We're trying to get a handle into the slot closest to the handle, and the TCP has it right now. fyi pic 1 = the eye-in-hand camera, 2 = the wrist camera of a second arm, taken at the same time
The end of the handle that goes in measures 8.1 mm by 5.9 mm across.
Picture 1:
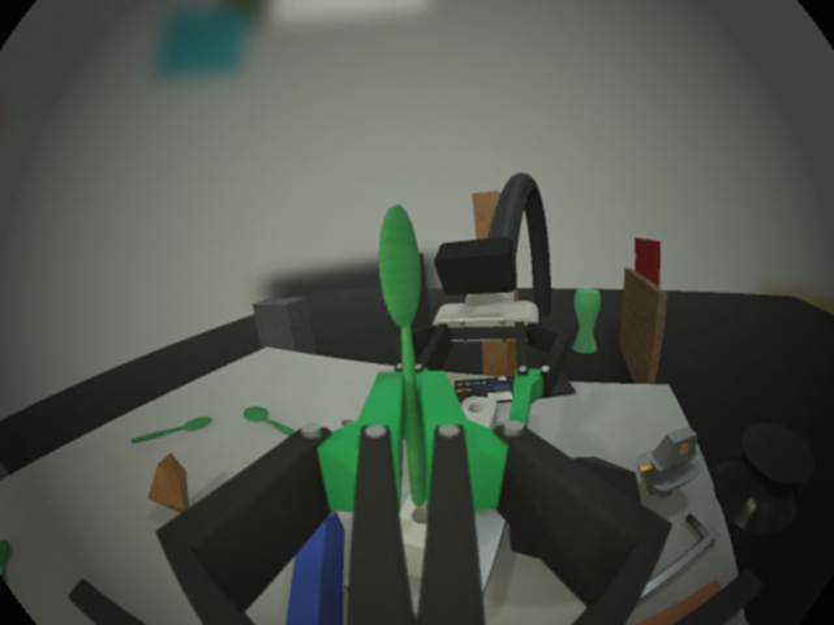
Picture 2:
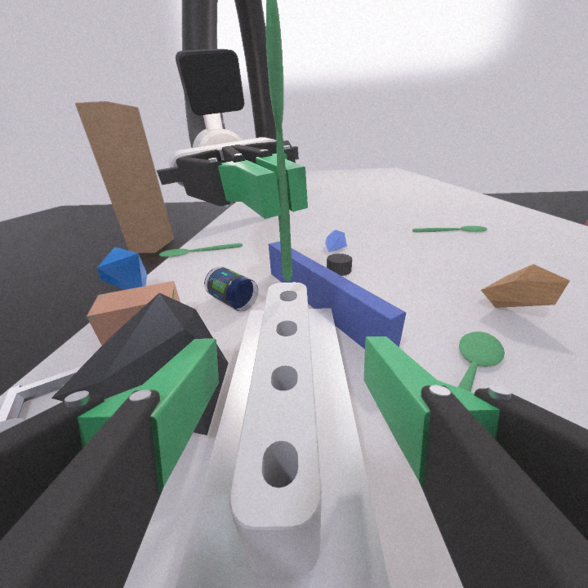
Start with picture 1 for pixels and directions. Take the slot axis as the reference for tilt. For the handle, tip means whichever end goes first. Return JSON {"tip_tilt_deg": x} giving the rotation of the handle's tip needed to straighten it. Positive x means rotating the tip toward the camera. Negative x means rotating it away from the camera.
{"tip_tilt_deg": -6}

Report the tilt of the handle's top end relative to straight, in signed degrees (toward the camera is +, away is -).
-6°

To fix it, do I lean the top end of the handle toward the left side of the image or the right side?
Left side

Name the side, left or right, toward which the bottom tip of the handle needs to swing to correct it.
right

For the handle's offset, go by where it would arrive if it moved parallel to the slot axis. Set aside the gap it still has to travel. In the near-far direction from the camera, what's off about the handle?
It's too near the camera.

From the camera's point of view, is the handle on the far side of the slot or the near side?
The near side

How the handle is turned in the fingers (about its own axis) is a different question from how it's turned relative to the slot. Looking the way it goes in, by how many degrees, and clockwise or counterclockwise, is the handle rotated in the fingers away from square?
It's rotated 25° clockwise away from square.

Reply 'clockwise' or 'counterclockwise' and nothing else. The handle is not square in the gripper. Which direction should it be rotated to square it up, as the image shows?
counterclockwise
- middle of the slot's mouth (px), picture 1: (424, 513)
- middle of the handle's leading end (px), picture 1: (419, 503)
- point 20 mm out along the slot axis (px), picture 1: (419, 486)
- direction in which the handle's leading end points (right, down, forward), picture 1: [0.06, 0.99, 0.14]
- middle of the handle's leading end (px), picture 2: (287, 278)
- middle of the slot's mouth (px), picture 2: (288, 295)
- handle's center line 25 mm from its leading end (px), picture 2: (285, 242)
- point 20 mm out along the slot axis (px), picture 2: (286, 266)
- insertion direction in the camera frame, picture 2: [0.04, 0.87, 0.49]
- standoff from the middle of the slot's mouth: 10.7 mm
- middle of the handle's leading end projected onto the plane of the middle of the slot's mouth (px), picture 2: (288, 293)
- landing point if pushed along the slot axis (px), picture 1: (421, 517)

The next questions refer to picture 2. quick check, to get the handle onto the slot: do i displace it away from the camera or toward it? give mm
toward the camera, 2.3 mm

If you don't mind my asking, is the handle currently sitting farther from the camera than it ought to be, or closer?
farther
